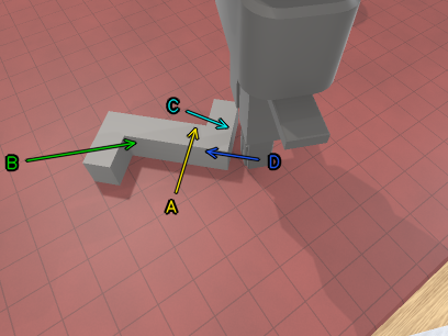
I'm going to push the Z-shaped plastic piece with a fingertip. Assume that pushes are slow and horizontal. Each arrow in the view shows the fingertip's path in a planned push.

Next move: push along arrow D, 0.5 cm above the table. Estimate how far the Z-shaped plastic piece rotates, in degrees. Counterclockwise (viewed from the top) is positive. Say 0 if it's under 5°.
0

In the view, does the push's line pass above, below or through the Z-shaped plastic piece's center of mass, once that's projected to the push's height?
Through it

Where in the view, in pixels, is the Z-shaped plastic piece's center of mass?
[168, 140]

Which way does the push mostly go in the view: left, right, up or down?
left
